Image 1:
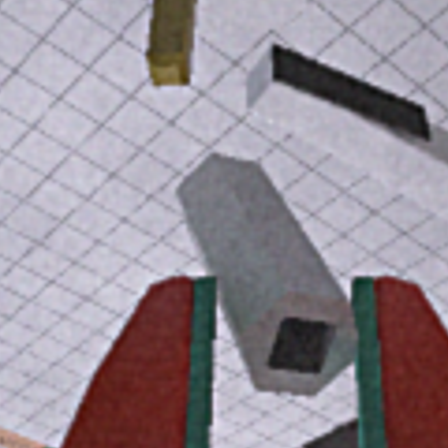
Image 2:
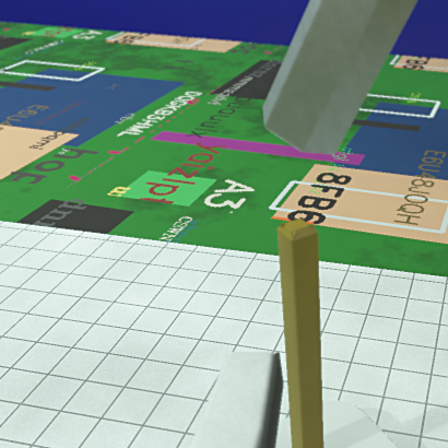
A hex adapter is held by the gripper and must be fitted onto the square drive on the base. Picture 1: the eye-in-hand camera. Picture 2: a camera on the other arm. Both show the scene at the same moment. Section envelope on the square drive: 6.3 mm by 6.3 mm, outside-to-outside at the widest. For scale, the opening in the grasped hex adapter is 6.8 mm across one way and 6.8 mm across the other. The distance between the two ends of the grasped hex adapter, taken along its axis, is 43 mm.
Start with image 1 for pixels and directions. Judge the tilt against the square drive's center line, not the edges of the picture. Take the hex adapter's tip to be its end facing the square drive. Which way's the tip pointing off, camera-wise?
Away from the camera.

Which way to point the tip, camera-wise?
Toward the camera.

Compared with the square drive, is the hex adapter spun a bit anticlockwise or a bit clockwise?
clockwise

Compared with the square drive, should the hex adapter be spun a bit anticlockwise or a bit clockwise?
anticlockwise

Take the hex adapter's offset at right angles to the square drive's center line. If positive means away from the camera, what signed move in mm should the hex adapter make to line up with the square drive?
-2.2 mm

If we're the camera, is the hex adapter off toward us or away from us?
away from us

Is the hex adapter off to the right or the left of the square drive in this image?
The right

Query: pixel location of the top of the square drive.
(167, 75)

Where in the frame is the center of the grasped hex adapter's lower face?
(223, 197)

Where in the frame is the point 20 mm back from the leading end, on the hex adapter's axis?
(254, 256)

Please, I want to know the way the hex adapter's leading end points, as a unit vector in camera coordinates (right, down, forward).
[-0.25, -0.50, 0.83]

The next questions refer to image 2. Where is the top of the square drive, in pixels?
(297, 224)

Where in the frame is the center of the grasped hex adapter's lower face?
(298, 131)

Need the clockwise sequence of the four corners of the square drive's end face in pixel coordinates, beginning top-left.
(279, 222), (301, 215), (314, 225), (292, 233)

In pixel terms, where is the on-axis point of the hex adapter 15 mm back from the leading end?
(337, 52)

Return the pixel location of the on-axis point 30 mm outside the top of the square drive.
(290, 76)

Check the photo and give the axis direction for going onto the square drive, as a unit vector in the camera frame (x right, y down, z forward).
[-0.02, 0.84, 0.54]

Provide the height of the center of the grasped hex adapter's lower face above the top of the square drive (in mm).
23.5

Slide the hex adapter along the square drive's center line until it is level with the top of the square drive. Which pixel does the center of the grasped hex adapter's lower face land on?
(303, 249)

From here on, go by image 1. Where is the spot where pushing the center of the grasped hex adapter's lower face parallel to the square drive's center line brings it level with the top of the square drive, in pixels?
(227, 92)
